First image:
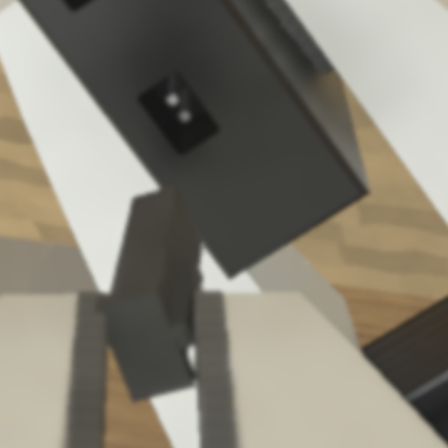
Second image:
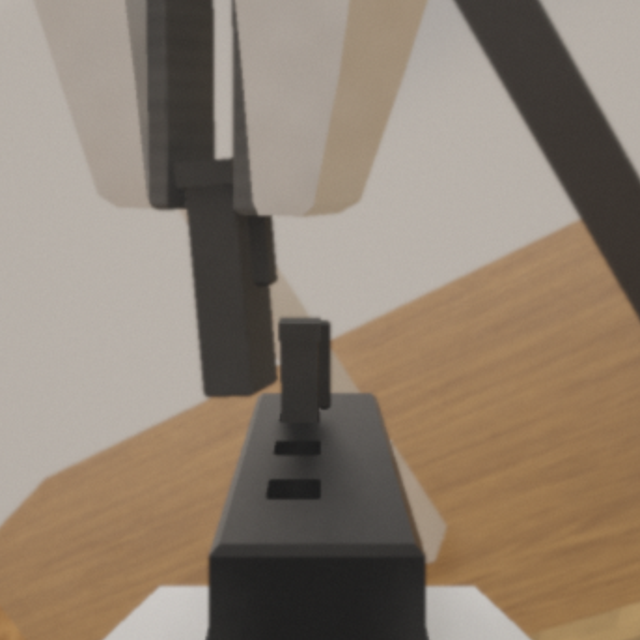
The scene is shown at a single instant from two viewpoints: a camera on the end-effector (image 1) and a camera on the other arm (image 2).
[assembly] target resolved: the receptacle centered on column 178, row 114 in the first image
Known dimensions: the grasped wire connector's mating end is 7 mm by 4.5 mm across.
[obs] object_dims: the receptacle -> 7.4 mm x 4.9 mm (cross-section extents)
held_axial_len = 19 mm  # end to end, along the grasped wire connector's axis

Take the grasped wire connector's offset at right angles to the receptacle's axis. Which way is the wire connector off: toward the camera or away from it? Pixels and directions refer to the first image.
Away from the camera, 6.4 mm.

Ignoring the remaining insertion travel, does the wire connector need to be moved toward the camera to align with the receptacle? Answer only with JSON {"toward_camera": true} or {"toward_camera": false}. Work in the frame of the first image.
{"toward_camera": true}

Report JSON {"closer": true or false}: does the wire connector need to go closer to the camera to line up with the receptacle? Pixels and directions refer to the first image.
{"closer": true}

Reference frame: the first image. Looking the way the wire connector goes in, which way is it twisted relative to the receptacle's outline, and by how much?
Clockwise, 15.8°

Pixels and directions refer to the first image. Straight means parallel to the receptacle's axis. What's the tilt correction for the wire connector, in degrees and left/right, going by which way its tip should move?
3.8° left

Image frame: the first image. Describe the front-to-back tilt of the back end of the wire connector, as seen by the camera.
Leaning away from the camera

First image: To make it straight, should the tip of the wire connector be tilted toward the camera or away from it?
The tip should be tilted 2.8° away from the camera.

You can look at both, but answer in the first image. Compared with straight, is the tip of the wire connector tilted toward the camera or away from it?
The tip is tilted 2.8° toward the camera.

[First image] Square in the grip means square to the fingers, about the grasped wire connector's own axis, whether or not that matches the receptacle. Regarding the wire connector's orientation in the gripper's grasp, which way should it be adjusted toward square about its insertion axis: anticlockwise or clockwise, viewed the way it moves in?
Clockwise

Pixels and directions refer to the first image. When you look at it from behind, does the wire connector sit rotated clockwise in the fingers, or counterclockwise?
counterclockwise
